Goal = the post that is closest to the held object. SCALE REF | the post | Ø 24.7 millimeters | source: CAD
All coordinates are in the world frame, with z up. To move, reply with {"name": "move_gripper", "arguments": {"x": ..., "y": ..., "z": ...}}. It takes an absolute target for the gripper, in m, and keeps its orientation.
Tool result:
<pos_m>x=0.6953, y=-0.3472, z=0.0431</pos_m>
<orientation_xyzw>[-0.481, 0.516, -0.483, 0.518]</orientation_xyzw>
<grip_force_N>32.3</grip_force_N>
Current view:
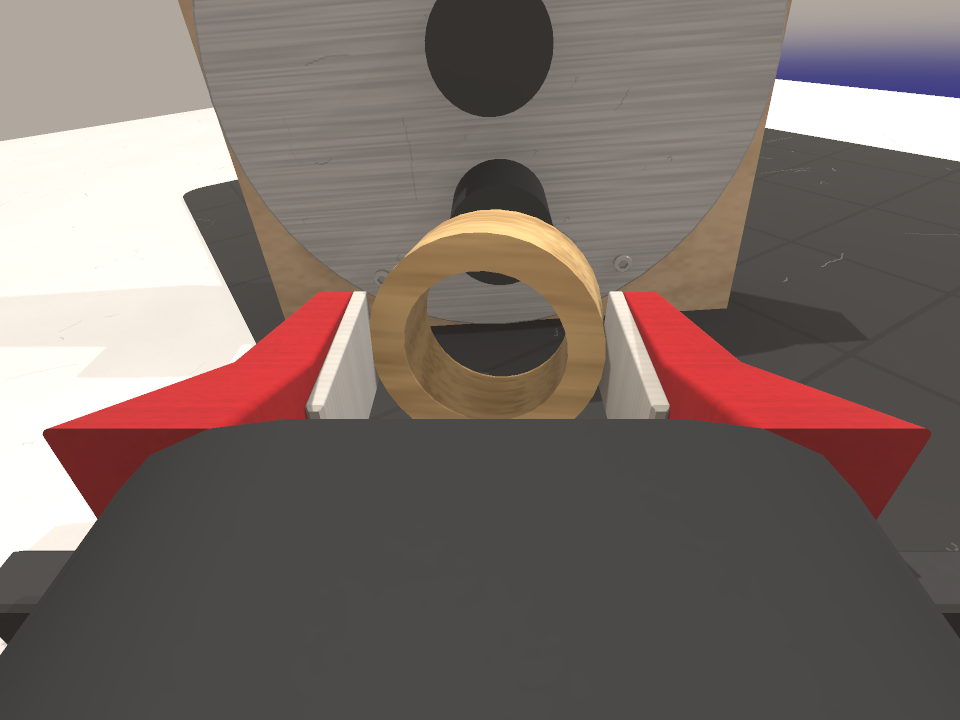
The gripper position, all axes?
x=0.6953, y=-0.3472, z=0.0431

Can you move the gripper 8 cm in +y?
{"name": "move_gripper", "arguments": {"x": 0.6953, "y": -0.2672, "z": 0.0431}}
